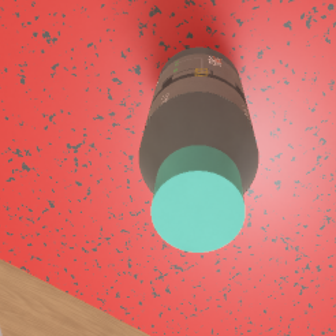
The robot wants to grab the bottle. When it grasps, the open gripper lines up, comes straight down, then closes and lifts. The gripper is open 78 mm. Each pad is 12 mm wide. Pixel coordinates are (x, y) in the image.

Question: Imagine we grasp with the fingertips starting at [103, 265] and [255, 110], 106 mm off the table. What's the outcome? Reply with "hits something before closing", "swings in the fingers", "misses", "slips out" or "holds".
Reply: holds
